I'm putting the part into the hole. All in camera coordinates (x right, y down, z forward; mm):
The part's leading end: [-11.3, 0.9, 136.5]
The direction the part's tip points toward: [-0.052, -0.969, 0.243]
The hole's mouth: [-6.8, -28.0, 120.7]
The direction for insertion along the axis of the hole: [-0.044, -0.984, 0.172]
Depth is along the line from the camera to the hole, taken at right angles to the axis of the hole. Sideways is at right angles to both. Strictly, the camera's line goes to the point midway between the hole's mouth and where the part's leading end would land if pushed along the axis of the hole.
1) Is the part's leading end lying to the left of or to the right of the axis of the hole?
Left
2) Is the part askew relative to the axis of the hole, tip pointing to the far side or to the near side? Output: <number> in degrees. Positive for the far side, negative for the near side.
+4
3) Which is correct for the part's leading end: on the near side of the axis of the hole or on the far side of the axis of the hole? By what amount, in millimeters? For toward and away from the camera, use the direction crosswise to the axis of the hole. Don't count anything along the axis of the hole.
Far side, 20.8 mm
